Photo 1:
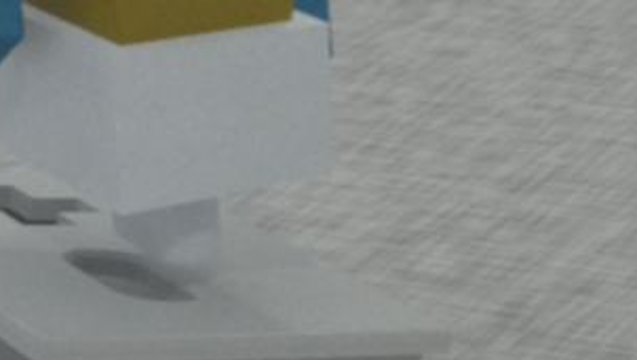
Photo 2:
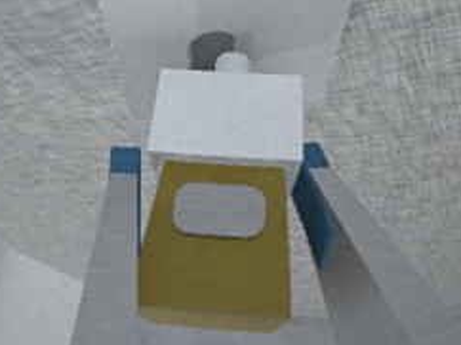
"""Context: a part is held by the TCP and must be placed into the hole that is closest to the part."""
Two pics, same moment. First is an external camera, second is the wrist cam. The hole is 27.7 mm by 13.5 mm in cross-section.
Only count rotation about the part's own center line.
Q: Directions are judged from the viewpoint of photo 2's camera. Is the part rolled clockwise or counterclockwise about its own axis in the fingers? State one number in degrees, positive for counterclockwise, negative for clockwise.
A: 8
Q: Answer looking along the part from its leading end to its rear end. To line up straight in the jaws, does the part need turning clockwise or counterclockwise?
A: Counterclockwise
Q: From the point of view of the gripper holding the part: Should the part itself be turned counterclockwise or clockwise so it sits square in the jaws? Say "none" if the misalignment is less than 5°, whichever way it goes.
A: Clockwise
